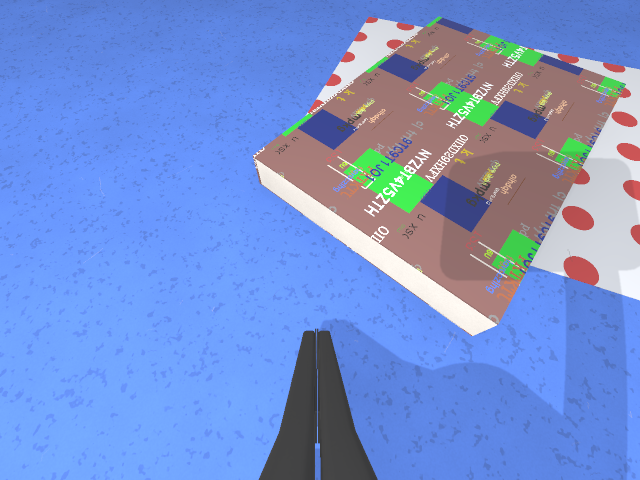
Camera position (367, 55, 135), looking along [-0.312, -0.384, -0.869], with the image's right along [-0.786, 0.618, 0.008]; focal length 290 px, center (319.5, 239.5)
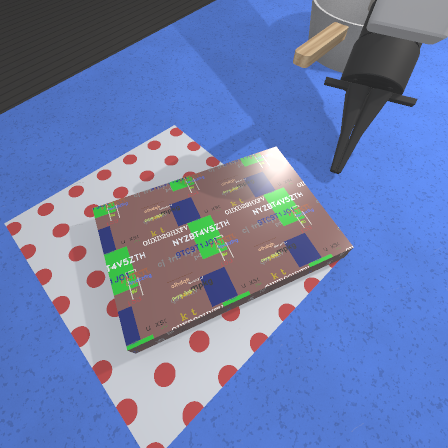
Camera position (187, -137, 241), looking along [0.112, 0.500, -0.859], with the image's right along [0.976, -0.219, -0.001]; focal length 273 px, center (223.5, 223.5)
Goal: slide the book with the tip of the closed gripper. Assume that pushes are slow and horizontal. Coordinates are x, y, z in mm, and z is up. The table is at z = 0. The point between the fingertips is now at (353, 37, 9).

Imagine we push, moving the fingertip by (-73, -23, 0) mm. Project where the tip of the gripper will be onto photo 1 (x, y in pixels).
(398, 216)

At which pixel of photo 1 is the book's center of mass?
(450, 131)

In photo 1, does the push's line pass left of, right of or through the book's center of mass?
Through it

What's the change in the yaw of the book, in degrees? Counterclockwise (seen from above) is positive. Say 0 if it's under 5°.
0
